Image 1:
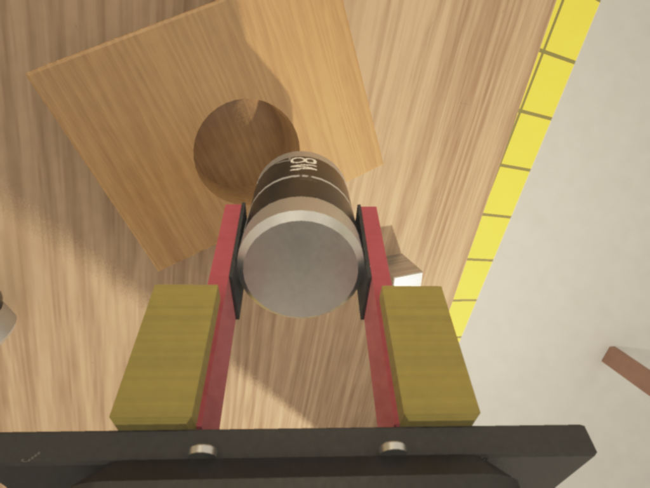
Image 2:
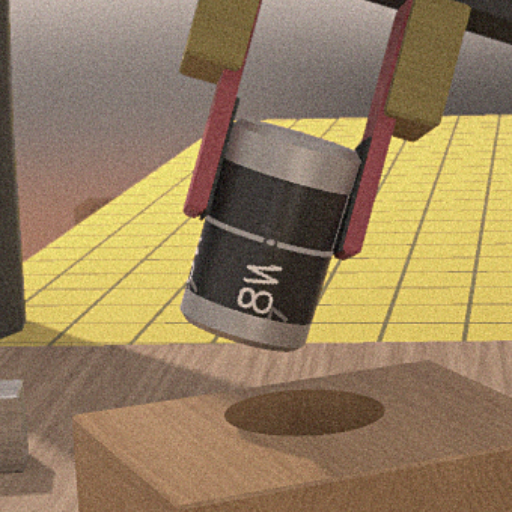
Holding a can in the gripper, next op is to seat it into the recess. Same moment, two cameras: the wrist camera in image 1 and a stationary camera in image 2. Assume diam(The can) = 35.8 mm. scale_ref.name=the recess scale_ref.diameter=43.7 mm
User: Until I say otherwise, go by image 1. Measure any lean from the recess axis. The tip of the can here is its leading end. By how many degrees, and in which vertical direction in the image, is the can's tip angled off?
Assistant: 2° up

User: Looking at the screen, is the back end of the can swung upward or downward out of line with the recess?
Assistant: downward

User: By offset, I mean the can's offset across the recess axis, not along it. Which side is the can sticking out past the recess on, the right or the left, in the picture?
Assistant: right

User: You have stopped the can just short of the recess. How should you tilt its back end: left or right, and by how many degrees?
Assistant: Right, 19°

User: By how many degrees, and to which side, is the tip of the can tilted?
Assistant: 19° to the right

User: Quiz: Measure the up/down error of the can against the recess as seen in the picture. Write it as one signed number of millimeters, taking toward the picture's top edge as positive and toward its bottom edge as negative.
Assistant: -12.2 mm

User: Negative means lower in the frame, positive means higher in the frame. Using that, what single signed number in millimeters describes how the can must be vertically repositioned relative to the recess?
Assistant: +12.2 mm
